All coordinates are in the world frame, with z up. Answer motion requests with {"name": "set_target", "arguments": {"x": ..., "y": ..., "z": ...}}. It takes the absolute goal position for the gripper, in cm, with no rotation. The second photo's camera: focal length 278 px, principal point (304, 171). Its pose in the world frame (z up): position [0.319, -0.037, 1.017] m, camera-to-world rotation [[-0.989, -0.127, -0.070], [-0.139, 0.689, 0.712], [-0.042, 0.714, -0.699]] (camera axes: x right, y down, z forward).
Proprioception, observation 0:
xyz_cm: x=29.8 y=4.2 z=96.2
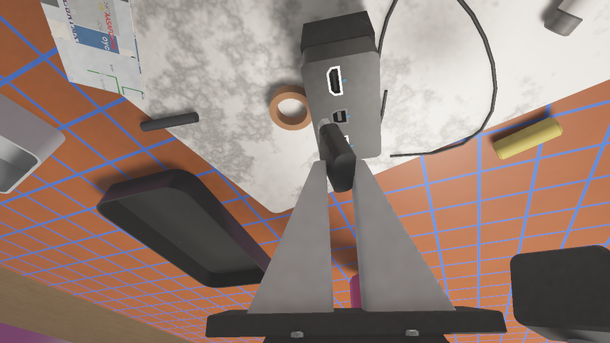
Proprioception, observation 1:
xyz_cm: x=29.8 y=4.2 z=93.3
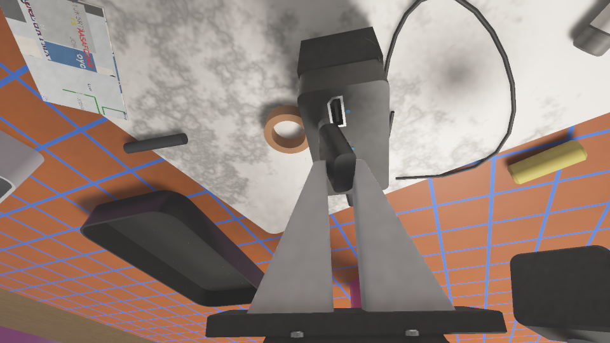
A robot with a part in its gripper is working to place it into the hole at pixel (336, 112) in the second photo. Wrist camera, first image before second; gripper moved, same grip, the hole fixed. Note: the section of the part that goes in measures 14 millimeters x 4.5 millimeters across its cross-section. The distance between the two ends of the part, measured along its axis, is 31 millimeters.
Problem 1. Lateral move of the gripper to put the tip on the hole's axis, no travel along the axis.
{"name": "set_target", "arguments": {"x": 29.3, "y": 3.4, "z": 93.3}}
